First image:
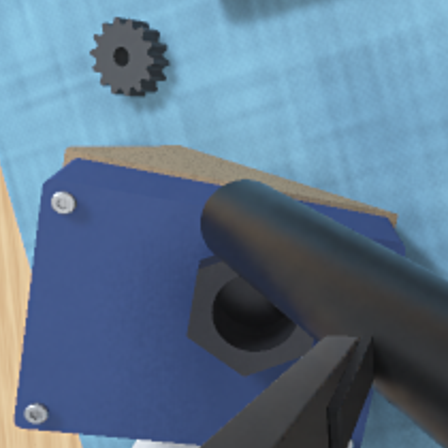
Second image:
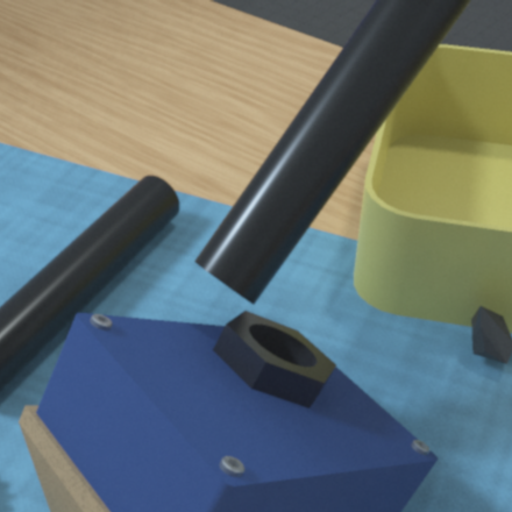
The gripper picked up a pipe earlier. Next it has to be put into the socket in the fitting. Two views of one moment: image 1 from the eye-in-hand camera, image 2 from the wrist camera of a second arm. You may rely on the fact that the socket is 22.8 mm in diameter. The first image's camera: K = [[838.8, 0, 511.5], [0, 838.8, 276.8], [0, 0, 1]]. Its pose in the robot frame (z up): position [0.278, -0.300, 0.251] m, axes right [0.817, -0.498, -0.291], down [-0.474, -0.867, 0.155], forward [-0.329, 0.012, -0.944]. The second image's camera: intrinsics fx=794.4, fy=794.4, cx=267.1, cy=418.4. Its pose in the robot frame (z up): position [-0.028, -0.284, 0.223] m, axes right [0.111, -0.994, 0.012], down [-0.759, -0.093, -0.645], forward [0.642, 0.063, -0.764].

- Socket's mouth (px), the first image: (256, 312)
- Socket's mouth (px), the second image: (283, 345)
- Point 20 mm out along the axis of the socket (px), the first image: (255, 339)
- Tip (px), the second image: (224, 283)
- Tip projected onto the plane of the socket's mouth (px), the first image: (245, 218)
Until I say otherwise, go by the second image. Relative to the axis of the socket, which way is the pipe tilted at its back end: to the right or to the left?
Right
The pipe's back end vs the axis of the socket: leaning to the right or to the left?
Right
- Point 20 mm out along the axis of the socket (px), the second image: (315, 287)
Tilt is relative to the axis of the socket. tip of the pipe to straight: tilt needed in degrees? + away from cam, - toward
+17°
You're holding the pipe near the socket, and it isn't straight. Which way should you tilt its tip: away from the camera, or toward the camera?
away
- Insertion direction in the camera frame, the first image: [-0.27, -0.29, 0.92]
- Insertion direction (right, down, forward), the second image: [-0.45, 0.79, 0.42]
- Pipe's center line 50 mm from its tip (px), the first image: (319, 272)
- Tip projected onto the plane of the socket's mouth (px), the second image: (217, 297)
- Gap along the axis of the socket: 4.9 mm
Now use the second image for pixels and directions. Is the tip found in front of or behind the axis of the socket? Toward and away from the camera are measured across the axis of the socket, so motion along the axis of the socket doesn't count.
Behind
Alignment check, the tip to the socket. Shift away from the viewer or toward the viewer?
Toward
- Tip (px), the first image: (245, 222)
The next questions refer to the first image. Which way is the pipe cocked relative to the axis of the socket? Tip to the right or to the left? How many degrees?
Left, 19 degrees
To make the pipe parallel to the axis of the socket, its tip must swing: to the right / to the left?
Right
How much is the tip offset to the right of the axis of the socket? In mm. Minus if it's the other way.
-4.2
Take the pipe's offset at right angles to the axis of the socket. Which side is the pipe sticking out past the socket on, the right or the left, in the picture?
left
